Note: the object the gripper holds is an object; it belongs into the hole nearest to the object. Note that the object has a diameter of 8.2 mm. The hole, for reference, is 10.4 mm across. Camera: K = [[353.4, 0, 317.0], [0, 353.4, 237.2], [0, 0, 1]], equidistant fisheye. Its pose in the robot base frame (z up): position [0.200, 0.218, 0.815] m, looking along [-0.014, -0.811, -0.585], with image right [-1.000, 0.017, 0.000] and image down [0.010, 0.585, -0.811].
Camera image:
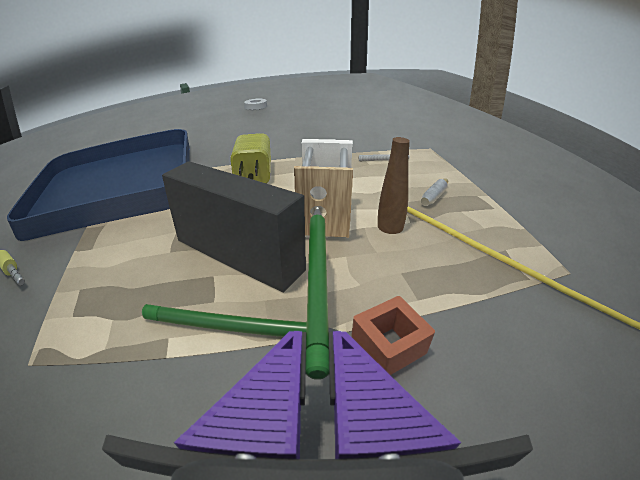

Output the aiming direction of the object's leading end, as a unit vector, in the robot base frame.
[-0.02, -1.00, 0.00]
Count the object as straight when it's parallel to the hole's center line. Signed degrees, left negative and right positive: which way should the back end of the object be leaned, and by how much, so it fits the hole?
-4°
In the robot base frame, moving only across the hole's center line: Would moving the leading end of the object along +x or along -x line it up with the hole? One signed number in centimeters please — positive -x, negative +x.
-0.1
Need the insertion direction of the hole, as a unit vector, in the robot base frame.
[-0.09, -1.00, 0.00]
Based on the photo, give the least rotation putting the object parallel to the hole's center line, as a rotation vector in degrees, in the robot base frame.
[0, 0, -4]
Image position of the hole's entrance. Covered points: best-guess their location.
(318, 193)
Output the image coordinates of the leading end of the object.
(317, 207)
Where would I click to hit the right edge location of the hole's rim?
(326, 195)
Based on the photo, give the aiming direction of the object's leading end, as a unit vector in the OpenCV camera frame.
[0.00, -0.59, 0.81]
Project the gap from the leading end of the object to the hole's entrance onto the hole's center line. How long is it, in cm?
1.6 cm
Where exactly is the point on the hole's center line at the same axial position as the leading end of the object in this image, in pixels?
(316, 207)
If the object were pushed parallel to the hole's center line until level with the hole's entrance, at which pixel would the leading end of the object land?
(319, 193)
